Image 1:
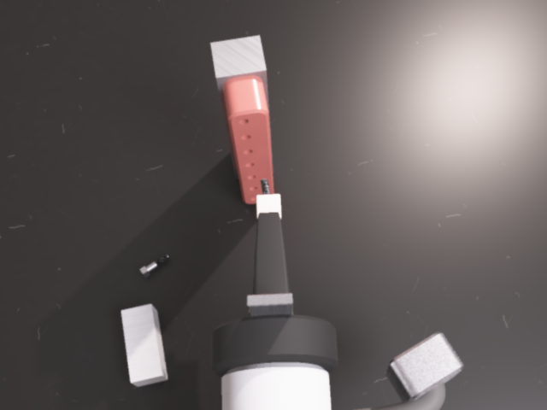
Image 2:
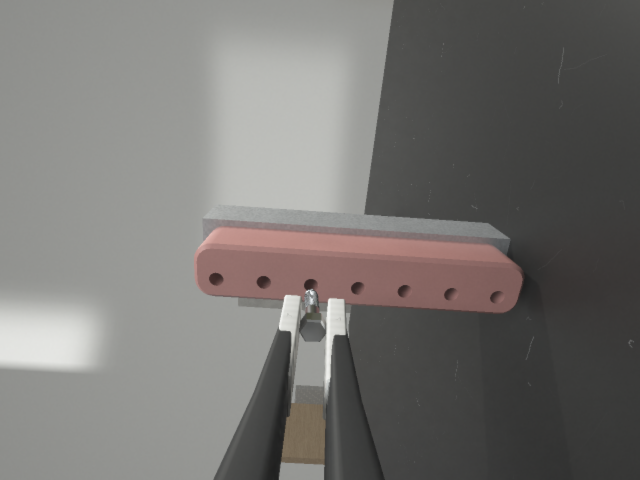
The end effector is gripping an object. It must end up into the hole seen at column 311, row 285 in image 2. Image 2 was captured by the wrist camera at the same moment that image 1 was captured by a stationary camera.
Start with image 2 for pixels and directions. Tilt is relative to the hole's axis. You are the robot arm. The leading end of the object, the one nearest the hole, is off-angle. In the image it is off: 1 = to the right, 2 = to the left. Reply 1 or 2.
2

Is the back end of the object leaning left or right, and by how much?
Right, 3°

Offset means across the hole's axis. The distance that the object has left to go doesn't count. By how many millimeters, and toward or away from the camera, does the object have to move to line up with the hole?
7.1 mm away from the camera.

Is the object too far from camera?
No
